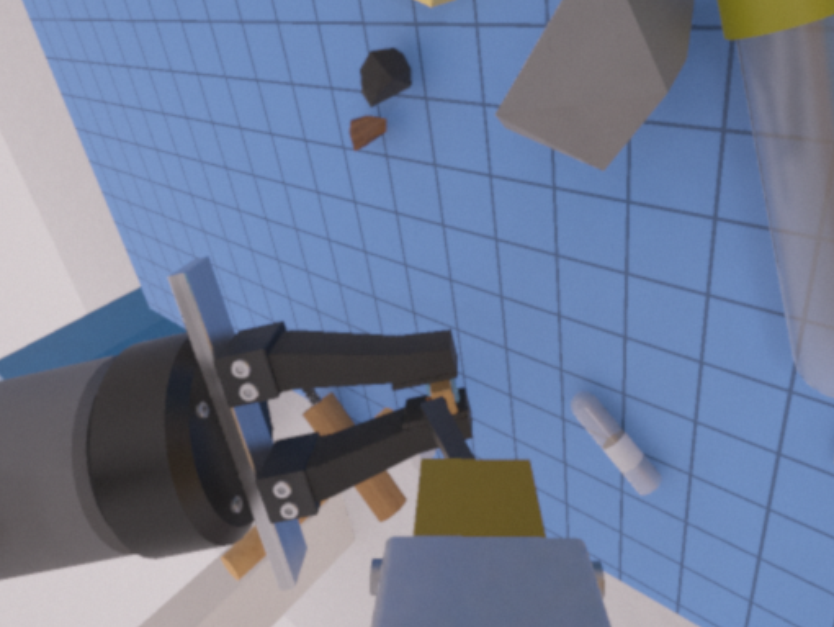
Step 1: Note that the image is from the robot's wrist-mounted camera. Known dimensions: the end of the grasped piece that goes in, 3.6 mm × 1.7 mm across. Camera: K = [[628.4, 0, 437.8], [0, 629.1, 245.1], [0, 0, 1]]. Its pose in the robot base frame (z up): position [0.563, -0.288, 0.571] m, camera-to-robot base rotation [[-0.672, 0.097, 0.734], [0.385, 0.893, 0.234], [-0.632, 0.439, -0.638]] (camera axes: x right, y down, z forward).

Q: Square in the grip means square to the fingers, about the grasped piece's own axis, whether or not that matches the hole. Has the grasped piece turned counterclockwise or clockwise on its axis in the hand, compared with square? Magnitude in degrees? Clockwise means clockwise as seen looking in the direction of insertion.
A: Hard to tell from this view: probably between 11 deg clockwise and 26 deg counterclockwise. I'd look again from closer, or from another side.

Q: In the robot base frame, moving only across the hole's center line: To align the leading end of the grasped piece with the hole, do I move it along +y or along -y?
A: +y

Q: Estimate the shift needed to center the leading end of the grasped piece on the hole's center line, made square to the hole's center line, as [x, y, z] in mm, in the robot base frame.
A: [-1.8, 6.1, -2.0]

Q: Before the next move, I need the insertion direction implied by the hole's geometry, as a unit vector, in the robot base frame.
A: [0.74, 0.00, -0.67]

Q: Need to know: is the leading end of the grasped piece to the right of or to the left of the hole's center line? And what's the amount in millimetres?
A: Left, 4 mm

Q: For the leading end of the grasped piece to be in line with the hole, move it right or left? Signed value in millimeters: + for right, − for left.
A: 4

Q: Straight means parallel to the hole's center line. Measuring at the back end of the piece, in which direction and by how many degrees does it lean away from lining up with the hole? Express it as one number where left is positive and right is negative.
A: -9°

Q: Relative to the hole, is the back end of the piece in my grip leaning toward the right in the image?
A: Yes

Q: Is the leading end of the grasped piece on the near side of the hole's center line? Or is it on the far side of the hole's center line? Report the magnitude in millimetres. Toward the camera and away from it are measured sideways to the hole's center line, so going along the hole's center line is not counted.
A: Near side, 5 mm

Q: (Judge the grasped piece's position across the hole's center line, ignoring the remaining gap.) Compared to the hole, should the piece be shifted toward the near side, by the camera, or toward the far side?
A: Toward the far side, 5 mm.

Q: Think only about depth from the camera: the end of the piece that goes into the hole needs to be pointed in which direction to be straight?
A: Toward the camera

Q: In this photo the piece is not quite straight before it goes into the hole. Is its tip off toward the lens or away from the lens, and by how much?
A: Away from the lens, 2°

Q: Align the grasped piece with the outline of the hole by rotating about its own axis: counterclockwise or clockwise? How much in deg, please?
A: Can't tell exactly from this view: somewhere between 21 deg clockwise and 16 deg counterclockwise. A closer look or another angle would help.

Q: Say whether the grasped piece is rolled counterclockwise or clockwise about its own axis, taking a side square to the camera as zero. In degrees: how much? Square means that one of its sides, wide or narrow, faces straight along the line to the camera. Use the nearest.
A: Hard to tell from this view: probably between 29 deg clockwise and 8 deg counterclockwise. I'd look again from closer, or from another side.

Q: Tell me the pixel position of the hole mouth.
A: [444, 403]

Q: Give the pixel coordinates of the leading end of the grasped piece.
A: [429, 401]

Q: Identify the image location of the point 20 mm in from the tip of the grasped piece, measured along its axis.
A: [445, 432]

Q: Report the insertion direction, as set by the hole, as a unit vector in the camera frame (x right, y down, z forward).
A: [-0.07, -0.22, 0.97]

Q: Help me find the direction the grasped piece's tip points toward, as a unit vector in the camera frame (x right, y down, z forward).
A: [-0.23, -0.17, 0.96]

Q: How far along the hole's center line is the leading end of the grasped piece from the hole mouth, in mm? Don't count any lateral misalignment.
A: 7 mm

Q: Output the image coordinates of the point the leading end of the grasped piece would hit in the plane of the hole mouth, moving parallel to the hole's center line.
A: [428, 390]

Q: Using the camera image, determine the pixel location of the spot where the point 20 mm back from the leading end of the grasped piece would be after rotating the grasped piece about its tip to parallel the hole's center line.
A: [434, 436]
